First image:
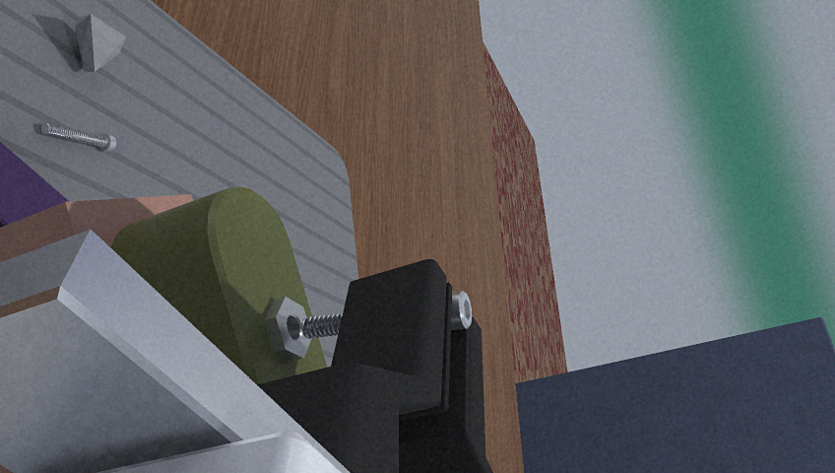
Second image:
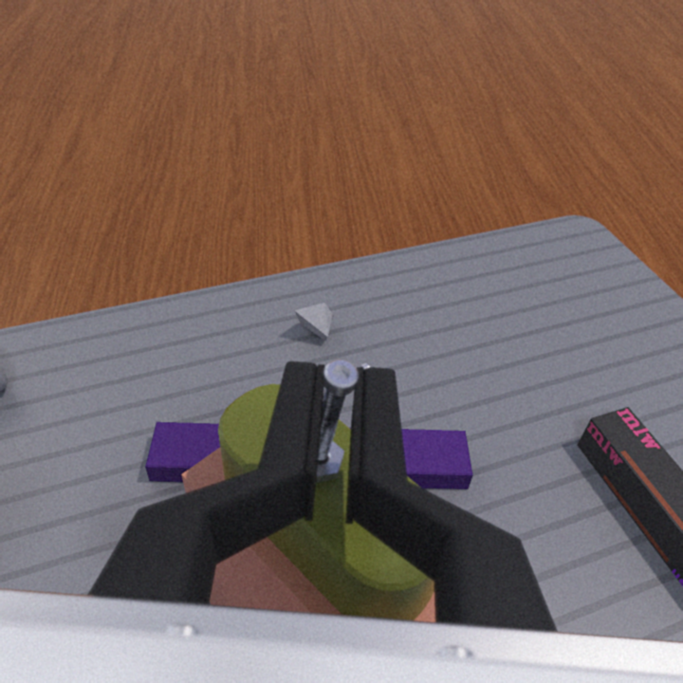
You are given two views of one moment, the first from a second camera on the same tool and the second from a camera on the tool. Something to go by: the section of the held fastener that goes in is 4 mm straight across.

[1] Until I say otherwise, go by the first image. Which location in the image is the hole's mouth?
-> [294, 327]

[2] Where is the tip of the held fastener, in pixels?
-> [306, 328]

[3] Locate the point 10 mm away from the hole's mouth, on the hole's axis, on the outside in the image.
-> [343, 313]

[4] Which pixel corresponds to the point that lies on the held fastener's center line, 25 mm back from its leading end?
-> [440, 312]

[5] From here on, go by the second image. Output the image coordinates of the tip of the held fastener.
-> [319, 452]

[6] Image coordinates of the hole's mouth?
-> [319, 456]

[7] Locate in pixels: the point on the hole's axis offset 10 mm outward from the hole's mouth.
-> [320, 428]

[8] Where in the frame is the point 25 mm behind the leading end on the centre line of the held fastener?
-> [337, 386]

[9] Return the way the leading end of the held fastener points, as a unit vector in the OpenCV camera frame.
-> [-0.16, 0.64, 0.75]

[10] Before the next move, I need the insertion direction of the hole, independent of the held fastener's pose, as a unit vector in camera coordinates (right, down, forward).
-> [-0.05, 0.71, 0.71]

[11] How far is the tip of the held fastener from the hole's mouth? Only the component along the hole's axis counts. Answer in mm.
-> 2.6 mm

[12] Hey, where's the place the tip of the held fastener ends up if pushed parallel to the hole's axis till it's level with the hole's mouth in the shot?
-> [319, 459]

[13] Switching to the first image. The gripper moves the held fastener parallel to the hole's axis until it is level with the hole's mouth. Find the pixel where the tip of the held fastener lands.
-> [294, 331]

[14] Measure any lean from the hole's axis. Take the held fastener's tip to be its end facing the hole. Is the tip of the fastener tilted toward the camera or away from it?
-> toward

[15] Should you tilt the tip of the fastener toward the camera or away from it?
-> away

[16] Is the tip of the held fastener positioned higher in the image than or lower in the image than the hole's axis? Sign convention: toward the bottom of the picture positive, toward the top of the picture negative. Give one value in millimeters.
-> +0.7

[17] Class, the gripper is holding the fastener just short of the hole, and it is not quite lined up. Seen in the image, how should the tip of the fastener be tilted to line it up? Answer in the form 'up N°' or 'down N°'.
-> down 8°

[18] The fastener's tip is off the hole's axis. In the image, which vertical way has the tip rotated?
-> Up

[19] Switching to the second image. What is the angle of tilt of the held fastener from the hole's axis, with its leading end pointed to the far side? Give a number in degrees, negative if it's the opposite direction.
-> +5

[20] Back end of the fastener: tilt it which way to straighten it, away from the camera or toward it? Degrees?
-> Away from the camera, 5°
